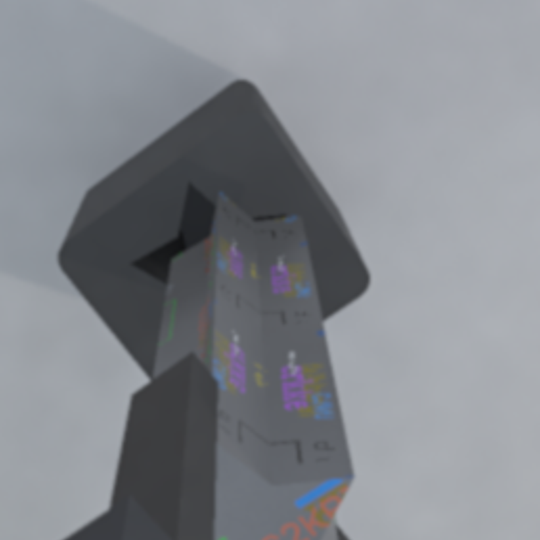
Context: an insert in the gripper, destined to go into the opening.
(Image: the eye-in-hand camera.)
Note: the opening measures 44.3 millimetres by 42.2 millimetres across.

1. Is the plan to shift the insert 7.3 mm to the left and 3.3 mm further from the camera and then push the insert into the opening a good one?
Not yet. Swing the insert's rear end 2 degrees nearer to the camera, pivoting on its tip. Then make that move, and guide it straight in.
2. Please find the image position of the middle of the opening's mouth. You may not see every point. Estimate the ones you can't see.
(216, 264)
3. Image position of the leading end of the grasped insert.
(243, 258)
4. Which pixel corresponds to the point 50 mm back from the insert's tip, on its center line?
(245, 329)
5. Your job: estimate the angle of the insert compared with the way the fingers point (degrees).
0 degrees
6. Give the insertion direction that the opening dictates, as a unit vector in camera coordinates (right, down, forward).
[-0.02, -0.43, 0.90]
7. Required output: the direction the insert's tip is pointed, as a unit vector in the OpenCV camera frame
[0.00, -0.46, 0.89]
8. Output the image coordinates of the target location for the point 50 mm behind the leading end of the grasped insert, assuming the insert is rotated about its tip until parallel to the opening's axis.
(250, 321)
